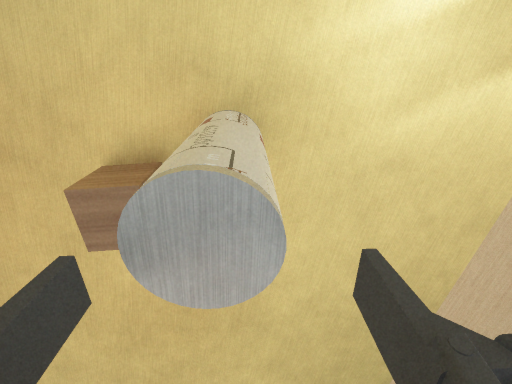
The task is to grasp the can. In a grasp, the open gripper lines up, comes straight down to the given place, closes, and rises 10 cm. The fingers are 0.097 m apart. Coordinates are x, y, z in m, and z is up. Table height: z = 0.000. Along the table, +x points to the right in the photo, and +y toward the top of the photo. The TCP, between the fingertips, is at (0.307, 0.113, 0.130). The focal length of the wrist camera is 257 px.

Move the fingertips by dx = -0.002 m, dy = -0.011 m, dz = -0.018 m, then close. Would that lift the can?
No.

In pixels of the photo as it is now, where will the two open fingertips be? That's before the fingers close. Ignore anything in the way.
(111, 269) and (333, 263)
